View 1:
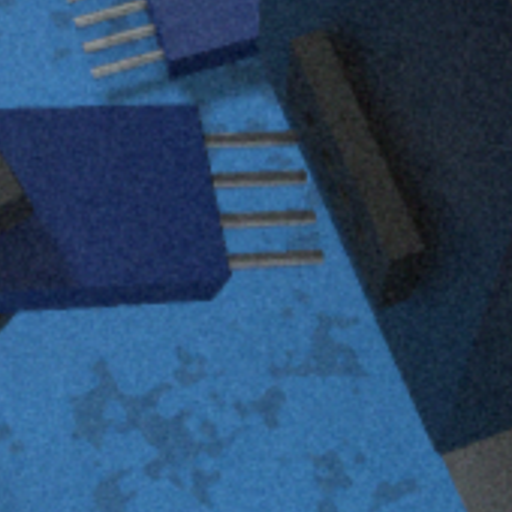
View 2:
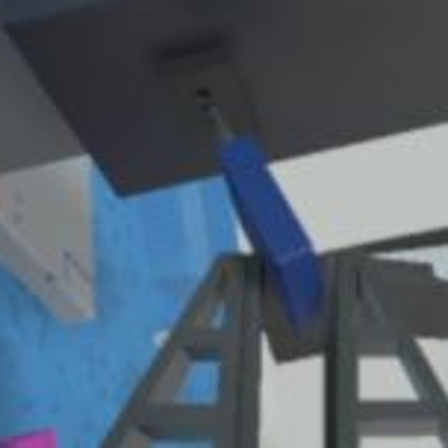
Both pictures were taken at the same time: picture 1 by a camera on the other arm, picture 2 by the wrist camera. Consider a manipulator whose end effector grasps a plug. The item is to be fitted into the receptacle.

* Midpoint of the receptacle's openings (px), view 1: [335, 177]
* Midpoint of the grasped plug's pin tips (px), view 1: [308, 197]
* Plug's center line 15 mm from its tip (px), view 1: [132, 205]
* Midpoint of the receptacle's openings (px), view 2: [212, 116]
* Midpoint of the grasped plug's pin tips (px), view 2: [219, 137]
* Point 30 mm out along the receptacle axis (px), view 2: [236, 324]
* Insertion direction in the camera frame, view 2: [-0.18, -0.77, 0.61]
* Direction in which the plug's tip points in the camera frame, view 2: [-0.43, -0.56, 0.71]
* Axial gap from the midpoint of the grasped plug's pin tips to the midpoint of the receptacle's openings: 2.9 mm
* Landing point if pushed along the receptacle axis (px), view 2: [217, 120]
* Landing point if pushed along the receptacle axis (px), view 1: [340, 186]
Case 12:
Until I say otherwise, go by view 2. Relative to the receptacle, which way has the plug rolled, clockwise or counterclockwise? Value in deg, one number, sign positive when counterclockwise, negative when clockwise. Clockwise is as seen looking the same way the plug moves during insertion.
-4
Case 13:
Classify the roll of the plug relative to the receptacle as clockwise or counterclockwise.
Clockwise
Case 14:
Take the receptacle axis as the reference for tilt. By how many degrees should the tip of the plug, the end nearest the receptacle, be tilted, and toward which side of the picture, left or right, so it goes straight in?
15° to the right
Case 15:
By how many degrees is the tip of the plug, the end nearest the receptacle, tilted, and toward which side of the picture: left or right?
15° to the left
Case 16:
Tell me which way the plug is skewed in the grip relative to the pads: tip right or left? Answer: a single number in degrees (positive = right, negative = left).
-26
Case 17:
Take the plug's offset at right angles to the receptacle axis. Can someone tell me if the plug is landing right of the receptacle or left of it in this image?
It's landing right of it.
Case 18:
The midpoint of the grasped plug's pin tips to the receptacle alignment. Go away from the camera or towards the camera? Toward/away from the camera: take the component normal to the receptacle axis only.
Towards
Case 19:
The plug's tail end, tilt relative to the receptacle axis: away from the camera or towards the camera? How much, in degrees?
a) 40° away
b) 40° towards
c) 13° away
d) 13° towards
d
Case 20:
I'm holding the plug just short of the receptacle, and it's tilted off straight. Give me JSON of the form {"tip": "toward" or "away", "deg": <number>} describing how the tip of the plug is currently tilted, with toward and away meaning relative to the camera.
{"tip": "away", "deg": 13}
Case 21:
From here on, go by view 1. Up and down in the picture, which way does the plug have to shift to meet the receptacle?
Up
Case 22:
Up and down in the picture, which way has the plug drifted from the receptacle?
Down
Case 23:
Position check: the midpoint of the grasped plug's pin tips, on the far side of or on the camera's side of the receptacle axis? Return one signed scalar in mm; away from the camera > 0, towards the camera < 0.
-0.8
